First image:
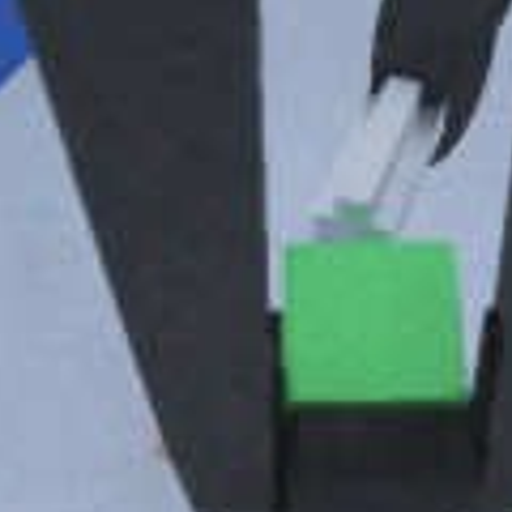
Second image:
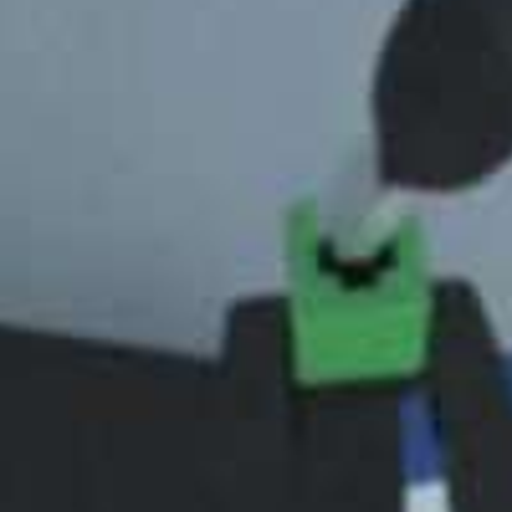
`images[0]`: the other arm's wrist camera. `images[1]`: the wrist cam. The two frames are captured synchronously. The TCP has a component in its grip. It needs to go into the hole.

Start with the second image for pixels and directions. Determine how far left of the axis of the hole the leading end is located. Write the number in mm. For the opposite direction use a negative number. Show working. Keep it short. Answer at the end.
Leading end at [348, 227], hole at [356, 254]
Gap along the axis ≈ 7.7 mm
Pushed straight in, it lands at [348, 261]
Its miss has a component of 8.3 px left
Scale that way ≈ 9.58 px/mm
Offset = 8.3 / 9.58 = 0.9 mm
So: 0.9
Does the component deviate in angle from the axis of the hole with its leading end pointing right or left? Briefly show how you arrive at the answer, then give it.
Leading end at [348, 227]
30 mm back along its center line: [472, 63]
If it were straight, that would be at [349, 52]
The difference has a component of 124.1 px right
At about 12.16 px/mm, that's 124.1 / 12.16 = 10.2 mm
Its tail end leans asin(10.2 / 30) = 20° that way, so its leading end points left
So: Left
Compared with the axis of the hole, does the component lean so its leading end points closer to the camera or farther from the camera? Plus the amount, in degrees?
1° closer
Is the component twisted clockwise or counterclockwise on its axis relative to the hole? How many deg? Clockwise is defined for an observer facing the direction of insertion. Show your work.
Across its leading end, its midline runs from [313, 224] to [382, 230]
Matched to the hole, that would run from [313, 224] to [382, 230]
So it's rolled about 0°
So: 0°
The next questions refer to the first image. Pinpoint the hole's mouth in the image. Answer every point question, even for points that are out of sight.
[365, 307]
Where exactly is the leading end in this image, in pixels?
[351, 236]
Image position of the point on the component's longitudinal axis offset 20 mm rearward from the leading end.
[415, 90]
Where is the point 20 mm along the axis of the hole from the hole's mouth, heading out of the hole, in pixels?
[356, 149]
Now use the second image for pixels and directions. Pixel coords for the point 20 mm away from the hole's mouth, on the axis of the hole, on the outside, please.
[358, 156]
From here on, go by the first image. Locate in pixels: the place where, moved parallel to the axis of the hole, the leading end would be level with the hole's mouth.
[354, 299]
